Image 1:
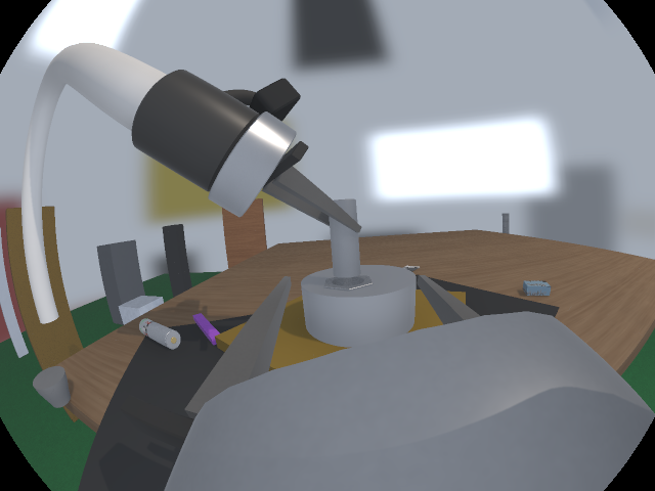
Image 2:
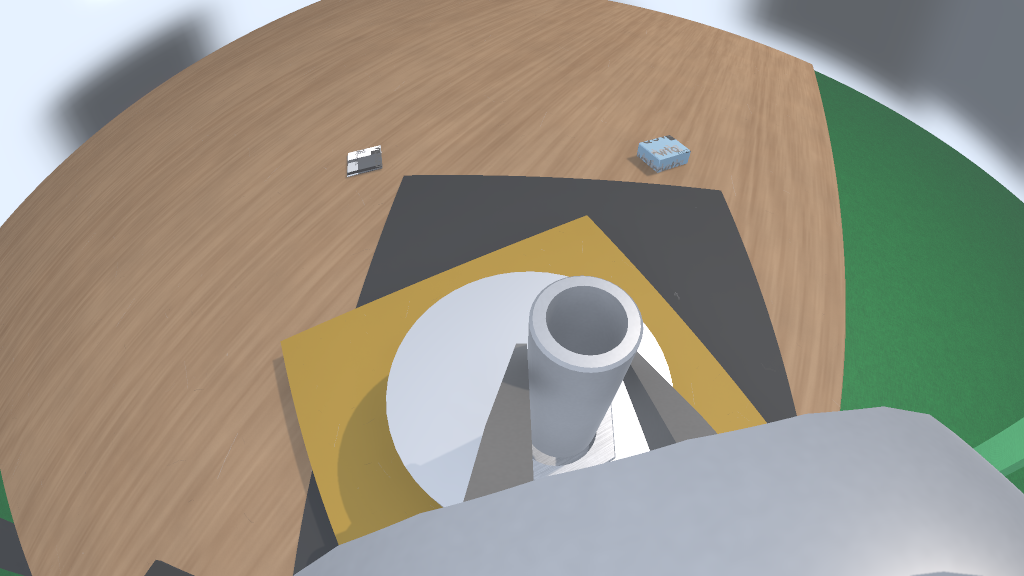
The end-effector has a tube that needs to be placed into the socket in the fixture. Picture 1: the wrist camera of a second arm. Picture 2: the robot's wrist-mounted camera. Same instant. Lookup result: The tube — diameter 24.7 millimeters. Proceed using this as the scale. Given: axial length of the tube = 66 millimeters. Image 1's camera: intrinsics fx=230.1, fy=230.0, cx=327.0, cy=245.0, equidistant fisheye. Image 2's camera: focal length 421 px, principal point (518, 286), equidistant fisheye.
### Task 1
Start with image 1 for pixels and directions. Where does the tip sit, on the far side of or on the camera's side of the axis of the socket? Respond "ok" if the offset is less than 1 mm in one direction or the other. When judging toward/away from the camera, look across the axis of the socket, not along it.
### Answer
camera's side
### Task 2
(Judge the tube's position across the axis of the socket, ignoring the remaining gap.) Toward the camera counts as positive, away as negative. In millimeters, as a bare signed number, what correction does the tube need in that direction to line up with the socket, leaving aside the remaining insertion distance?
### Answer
-1.5
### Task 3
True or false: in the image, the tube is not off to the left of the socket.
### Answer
False
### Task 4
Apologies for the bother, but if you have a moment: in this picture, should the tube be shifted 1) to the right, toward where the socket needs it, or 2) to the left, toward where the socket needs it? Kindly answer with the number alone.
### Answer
1
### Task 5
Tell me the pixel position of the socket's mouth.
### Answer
(348, 281)
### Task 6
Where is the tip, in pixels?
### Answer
(347, 274)
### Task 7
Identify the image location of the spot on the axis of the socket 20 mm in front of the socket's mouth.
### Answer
(346, 259)
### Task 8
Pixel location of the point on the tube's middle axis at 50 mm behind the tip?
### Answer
(343, 218)
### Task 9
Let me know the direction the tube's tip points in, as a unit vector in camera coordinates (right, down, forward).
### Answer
[0.08, 0.99, 0.12]
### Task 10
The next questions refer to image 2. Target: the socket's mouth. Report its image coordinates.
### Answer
(556, 426)
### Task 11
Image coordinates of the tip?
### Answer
(560, 423)
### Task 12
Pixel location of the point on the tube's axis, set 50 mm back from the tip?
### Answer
(578, 354)
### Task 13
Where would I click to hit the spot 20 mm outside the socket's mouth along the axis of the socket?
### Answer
(561, 406)
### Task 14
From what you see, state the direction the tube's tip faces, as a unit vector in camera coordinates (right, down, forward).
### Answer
[0.00, 0.62, 0.79]
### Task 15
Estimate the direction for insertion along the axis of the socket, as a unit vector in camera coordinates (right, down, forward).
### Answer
[0.00, 0.62, 0.79]
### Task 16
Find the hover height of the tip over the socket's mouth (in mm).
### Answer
6.9 mm
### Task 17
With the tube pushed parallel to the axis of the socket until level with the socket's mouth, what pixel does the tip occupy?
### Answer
(558, 429)
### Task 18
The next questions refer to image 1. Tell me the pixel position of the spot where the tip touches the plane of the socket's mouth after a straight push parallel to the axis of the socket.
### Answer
(347, 281)
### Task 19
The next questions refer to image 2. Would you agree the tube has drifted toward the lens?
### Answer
Yes
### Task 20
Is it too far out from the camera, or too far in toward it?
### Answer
Too far in toward the camera, 1.0 mm.
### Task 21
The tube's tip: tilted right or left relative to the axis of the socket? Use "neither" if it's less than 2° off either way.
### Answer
neither
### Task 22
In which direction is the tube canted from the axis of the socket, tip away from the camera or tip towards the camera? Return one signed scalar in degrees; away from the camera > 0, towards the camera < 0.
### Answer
0.0
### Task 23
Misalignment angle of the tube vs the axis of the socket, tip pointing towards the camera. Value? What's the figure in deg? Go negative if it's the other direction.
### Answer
0.0
